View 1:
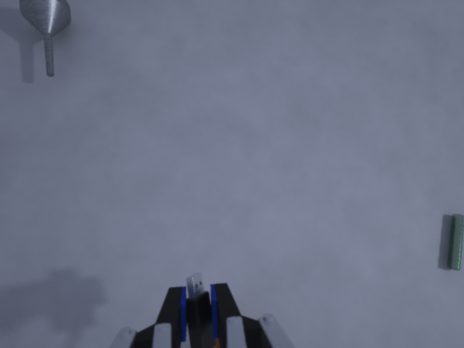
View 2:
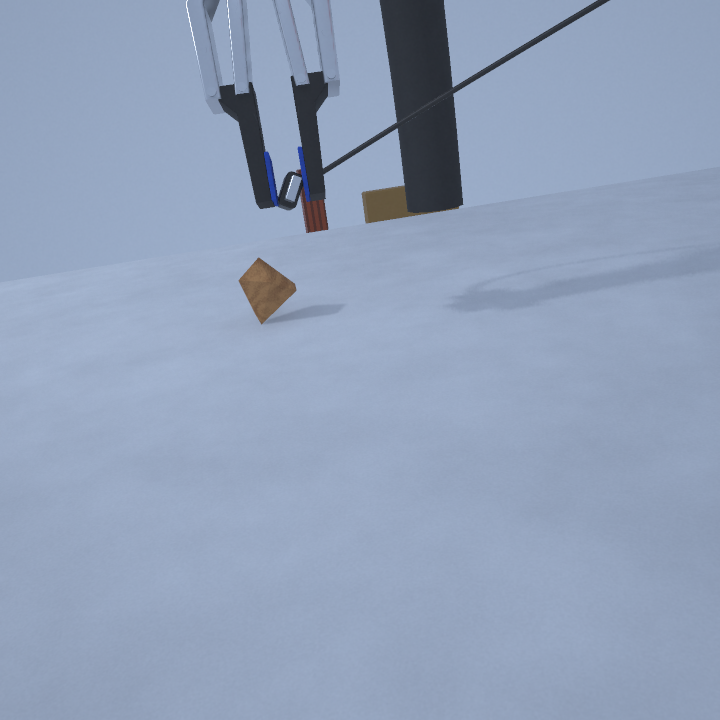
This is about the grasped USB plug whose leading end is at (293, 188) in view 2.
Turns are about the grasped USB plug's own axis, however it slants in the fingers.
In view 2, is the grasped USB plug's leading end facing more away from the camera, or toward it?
Toward
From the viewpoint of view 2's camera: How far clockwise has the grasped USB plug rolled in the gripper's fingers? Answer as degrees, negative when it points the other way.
27.8
